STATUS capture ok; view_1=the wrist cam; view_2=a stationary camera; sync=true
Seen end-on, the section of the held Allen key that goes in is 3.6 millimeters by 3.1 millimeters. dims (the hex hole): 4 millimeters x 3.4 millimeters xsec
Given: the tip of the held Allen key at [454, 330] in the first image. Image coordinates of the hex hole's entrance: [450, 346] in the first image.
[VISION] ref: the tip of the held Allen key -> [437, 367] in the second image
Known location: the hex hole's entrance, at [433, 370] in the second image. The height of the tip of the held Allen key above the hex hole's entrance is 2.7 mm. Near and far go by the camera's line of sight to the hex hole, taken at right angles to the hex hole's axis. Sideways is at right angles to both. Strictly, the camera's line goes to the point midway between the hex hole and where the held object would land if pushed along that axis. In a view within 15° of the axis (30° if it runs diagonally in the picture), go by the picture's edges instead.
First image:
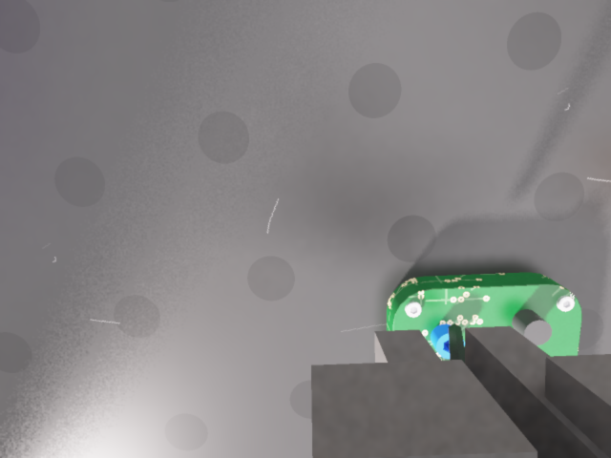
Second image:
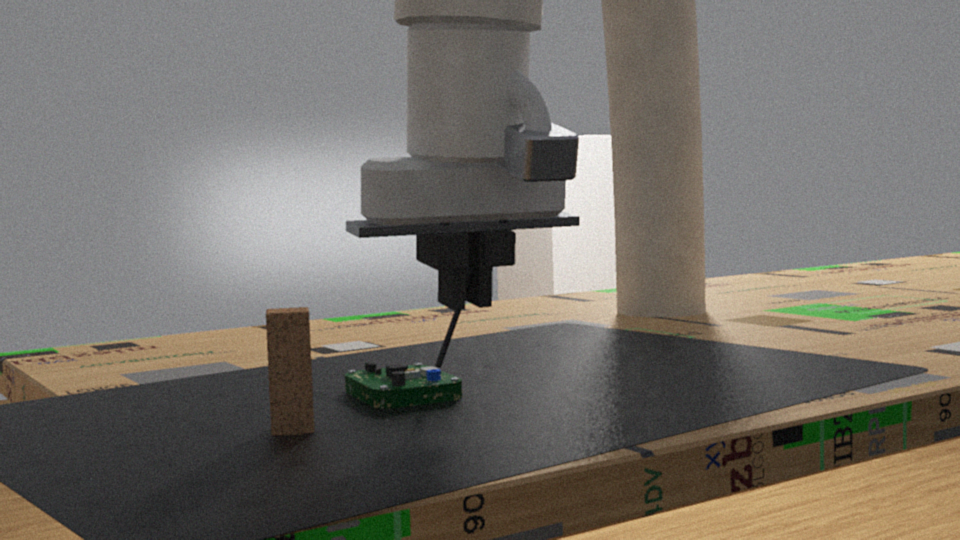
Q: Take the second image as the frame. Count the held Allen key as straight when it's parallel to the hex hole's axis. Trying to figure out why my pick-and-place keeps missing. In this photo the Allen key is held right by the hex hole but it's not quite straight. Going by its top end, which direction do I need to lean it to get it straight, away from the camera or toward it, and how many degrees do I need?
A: Away from the camera, 6.5°
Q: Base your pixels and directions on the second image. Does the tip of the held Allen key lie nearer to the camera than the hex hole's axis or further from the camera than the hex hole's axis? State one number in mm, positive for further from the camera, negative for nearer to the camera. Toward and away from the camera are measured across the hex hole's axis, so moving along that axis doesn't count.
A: -5.7
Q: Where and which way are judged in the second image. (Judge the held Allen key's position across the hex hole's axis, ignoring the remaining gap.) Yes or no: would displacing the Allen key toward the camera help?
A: No
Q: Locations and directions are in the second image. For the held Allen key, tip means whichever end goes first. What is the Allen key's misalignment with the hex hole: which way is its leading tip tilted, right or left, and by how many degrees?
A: Left, 20.9 degrees
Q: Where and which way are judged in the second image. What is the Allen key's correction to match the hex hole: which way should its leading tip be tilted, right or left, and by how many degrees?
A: Right, 20.9 degrees
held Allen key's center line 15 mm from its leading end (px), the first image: [456, 345]
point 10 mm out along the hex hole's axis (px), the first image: [463, 366]
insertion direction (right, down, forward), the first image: [0.00, -0.24, 0.97]
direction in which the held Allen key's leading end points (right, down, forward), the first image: [0.30, -0.01, 0.95]
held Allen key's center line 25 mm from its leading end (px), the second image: [452, 325]
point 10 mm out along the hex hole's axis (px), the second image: [433, 352]
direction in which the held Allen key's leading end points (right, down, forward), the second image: [-0.33, 0.93, 0.17]
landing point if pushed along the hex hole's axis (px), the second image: [437, 371]
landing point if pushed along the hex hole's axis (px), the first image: [451, 325]
